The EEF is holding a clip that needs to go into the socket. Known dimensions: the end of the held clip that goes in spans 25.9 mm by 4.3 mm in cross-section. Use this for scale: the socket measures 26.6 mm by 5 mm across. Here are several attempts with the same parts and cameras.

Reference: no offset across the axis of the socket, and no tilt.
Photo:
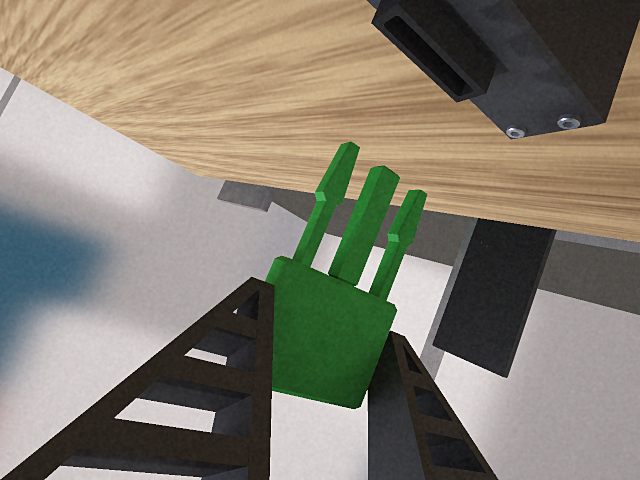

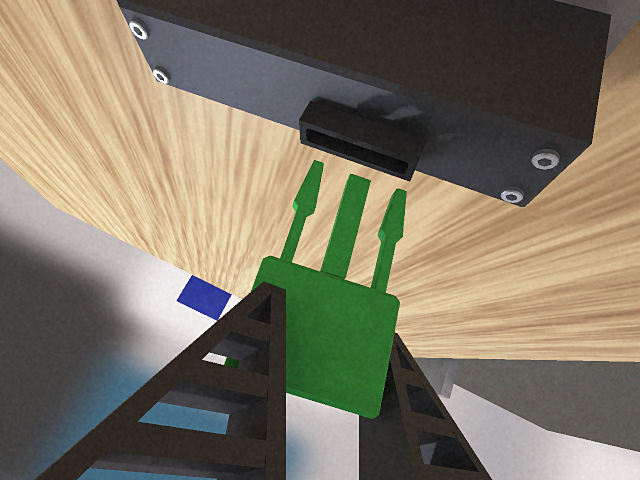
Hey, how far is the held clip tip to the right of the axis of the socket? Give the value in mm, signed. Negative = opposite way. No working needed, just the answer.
3.7

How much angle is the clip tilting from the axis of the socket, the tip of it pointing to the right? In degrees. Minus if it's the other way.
-8

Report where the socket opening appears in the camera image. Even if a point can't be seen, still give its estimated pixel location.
(355, 151)

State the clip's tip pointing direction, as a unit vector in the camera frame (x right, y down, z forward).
[0.27, -0.88, 0.39]

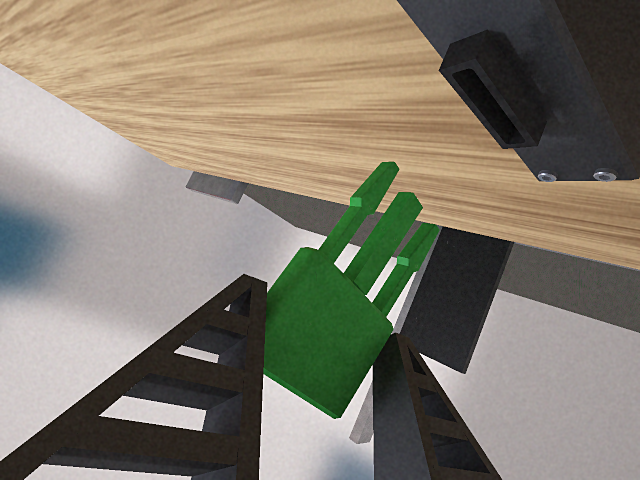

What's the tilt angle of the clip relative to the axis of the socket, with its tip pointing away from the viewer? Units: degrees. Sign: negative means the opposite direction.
11

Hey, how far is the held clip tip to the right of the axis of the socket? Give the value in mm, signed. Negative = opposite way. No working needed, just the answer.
-8.9

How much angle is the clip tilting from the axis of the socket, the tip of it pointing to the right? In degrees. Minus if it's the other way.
9

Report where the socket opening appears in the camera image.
(491, 110)

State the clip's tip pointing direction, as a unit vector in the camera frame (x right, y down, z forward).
[0.56, -0.77, 0.28]

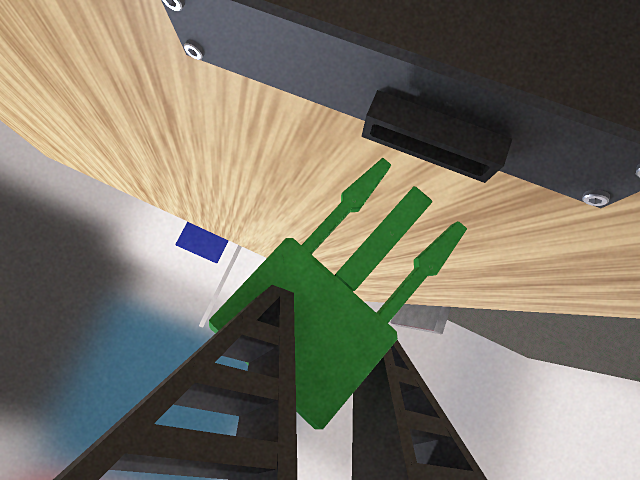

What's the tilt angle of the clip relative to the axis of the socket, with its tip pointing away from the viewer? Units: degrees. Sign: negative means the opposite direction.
0

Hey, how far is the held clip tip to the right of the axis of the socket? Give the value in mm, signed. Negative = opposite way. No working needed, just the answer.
2.1

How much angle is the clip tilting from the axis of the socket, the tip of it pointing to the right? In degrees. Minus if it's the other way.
20

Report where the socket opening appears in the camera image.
(427, 150)

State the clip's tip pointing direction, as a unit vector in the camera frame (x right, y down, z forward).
[0.67, -0.73, 0.15]

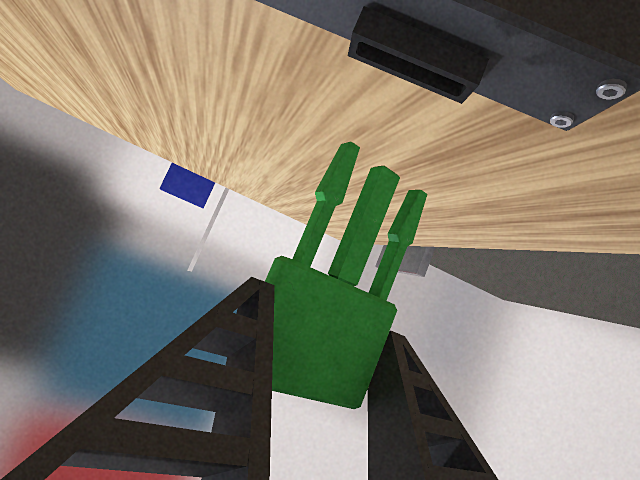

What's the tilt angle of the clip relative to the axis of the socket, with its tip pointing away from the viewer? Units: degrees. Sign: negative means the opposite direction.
0

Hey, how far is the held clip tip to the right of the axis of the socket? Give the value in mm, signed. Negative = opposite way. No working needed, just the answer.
3.6

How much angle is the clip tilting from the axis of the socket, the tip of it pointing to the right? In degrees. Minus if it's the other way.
0

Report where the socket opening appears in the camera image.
(409, 69)

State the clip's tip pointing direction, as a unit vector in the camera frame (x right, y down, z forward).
[0.38, -0.92, 0.12]

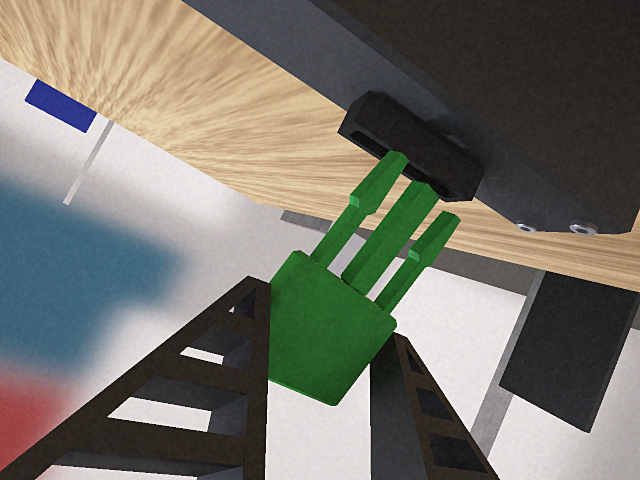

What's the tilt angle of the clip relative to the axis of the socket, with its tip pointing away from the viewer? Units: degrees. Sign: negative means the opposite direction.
-3

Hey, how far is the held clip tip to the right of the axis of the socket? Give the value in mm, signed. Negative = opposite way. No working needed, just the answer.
5.9

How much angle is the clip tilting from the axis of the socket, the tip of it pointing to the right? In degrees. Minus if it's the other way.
12

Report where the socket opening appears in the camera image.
(405, 167)

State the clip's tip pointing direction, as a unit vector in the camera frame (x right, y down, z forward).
[0.61, -0.80, 0.00]

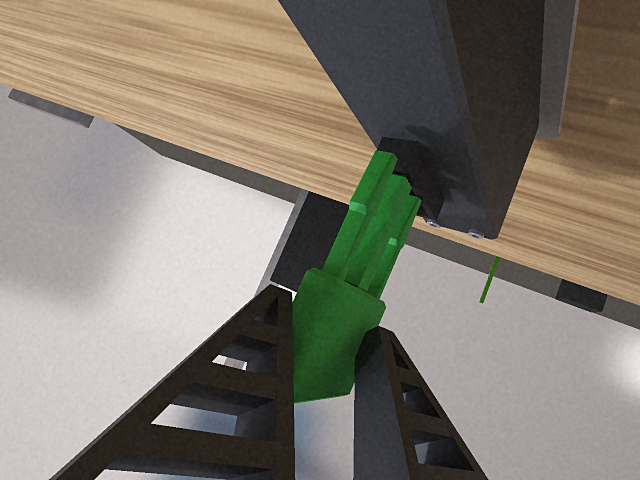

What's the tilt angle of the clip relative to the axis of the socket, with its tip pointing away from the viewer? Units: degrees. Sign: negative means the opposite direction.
0

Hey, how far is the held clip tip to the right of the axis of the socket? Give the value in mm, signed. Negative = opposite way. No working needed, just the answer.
-2.9

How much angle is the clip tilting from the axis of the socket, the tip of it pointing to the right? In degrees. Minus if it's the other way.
1

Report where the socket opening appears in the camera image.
(407, 195)

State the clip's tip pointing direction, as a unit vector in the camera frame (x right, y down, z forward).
[0.41, -0.91, 0.10]

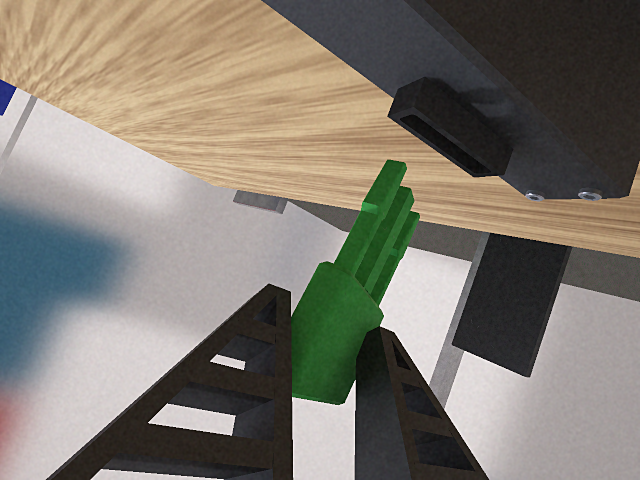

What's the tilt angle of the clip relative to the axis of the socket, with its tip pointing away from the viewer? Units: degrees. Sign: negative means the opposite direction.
10

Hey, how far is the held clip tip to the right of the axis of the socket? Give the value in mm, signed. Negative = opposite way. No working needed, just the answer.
-5.5

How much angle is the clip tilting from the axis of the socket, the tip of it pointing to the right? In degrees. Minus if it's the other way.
4

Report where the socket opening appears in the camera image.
(447, 146)

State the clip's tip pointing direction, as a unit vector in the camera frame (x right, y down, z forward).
[0.46, -0.85, 0.25]
